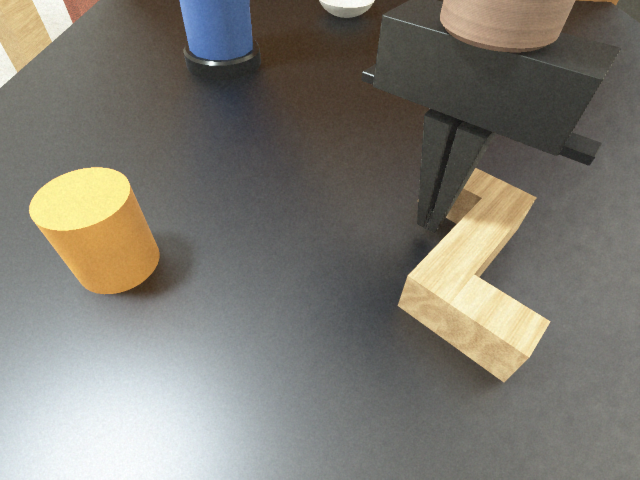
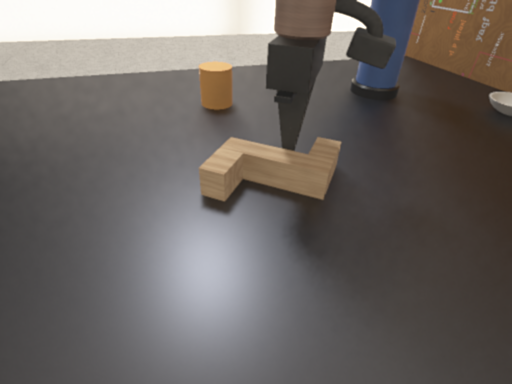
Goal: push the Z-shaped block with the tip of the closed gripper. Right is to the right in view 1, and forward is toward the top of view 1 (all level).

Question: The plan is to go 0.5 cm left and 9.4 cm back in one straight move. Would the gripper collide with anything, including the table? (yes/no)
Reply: yes
